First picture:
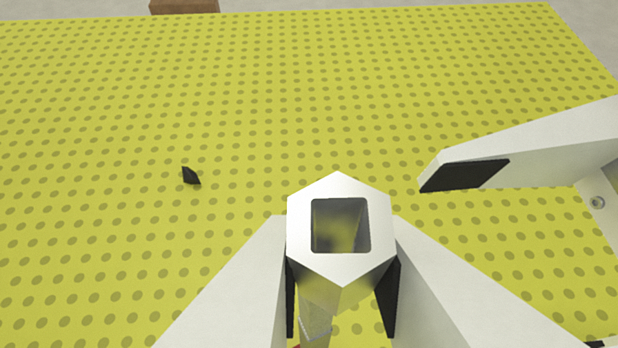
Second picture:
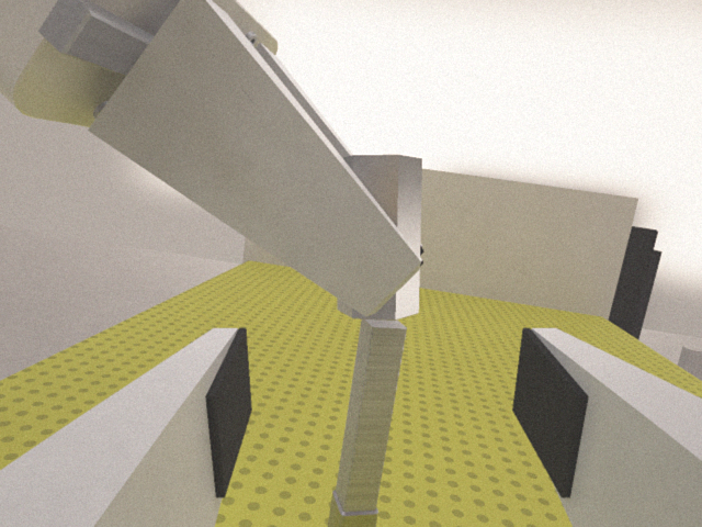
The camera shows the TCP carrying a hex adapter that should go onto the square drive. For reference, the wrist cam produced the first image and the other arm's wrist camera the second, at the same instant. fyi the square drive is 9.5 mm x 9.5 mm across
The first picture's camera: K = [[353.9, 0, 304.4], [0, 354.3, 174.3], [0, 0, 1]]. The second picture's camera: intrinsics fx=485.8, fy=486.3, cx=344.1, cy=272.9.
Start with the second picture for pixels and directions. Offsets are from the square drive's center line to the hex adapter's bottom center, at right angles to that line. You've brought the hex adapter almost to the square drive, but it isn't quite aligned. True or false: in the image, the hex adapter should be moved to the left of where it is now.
False

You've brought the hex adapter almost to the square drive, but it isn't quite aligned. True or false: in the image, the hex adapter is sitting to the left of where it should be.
True

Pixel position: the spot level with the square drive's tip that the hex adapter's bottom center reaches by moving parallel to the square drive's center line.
x=375, y=325

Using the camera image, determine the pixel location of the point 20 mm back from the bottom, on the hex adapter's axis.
x=378, y=232

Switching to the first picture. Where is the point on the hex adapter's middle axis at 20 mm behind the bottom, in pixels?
x=336, y=253

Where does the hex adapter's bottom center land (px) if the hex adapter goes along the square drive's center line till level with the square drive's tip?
x=333, y=279

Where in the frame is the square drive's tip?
x=317, y=273

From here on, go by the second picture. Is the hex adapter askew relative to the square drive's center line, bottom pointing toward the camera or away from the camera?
Toward

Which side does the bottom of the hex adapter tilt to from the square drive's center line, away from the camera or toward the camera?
Toward

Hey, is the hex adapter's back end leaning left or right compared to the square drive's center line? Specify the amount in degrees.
8.0° left

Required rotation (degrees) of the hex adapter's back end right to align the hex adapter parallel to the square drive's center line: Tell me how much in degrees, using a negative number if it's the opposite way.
+8.0

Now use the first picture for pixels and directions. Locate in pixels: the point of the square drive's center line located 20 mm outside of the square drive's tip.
x=319, y=240

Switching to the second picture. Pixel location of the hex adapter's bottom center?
x=377, y=312

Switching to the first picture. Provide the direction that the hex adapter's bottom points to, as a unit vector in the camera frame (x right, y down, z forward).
[0.05, 0.47, 0.88]

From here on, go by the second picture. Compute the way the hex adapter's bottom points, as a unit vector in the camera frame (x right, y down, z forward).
[-0.01, 0.99, 0.13]

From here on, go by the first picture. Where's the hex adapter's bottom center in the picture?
x=334, y=275

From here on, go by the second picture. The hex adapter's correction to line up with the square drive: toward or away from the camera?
Away

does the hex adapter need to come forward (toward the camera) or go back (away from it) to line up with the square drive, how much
back, 4.2 mm

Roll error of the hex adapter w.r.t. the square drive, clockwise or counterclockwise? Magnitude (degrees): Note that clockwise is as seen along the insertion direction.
25.3° clockwise

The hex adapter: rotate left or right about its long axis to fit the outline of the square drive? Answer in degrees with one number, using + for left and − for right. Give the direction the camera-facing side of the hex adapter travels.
-25.3

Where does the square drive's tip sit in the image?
x=384, y=322

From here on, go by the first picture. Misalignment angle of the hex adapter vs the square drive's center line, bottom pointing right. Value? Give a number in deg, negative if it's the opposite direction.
+1.3

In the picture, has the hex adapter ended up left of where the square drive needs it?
No
